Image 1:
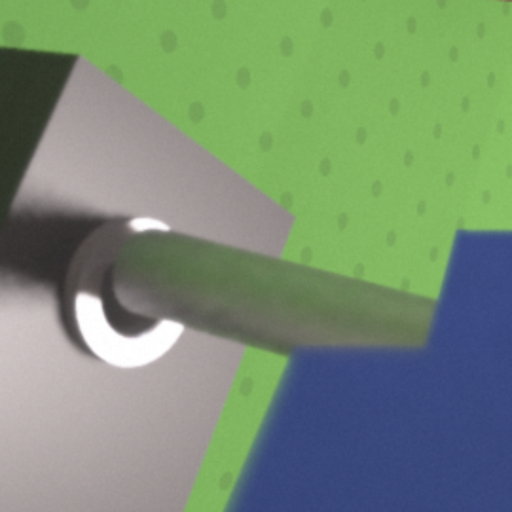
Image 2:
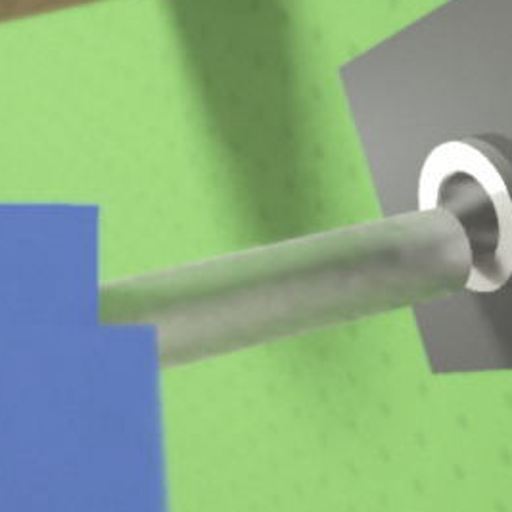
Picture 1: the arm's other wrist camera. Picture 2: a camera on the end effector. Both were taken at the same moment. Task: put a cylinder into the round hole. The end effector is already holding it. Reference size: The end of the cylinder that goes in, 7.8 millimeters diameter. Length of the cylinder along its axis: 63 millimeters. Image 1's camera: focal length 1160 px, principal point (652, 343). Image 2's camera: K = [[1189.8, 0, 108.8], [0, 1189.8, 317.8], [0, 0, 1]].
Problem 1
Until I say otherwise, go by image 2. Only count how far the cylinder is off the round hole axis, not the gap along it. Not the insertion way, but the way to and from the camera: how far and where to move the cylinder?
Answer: 1.8 mm closer to the camera
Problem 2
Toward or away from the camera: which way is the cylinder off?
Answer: Away from the camera
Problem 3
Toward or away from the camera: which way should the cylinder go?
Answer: Toward the camera
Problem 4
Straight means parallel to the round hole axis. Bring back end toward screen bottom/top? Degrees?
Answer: Toward screen bottom, 4°
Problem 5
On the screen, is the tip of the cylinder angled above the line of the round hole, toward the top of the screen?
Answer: No
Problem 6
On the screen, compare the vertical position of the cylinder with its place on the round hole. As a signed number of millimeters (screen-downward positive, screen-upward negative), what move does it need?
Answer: -2.1 mm
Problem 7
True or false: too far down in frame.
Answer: True
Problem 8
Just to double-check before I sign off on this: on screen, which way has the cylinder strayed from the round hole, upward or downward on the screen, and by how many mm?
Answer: Downward, 2.1 mm
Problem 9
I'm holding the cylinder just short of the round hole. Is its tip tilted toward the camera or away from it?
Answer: Away from the camera.
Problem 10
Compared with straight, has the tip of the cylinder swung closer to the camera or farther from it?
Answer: farther
